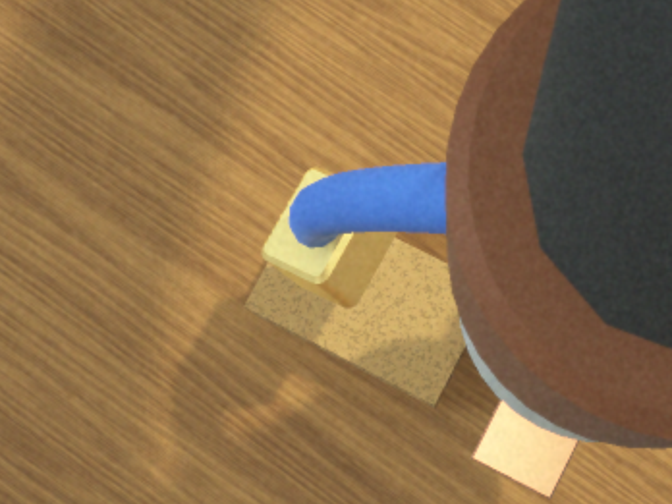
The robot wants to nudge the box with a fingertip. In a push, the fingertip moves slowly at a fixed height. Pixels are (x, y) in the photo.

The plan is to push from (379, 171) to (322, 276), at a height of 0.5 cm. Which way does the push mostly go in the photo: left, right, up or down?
down

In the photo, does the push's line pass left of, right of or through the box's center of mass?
Left of it

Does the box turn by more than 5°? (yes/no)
yes
